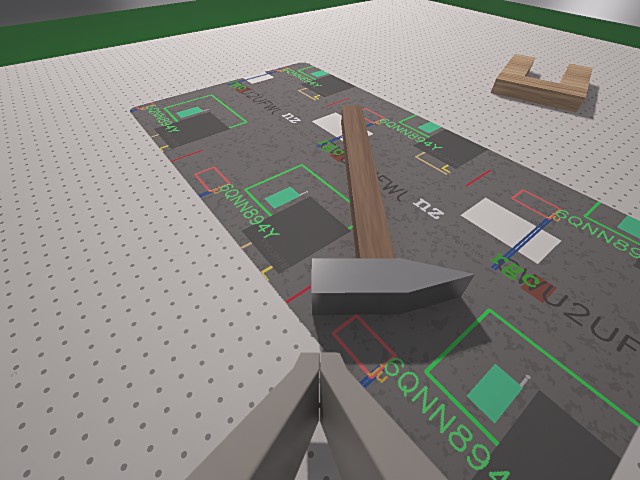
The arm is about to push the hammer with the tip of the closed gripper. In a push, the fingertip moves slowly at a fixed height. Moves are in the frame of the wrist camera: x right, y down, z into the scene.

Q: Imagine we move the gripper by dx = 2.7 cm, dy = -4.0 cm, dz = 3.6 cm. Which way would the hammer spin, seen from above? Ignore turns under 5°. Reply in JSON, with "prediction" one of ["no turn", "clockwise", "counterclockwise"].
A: {"prediction": "no turn"}

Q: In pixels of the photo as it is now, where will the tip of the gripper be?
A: (366, 280)
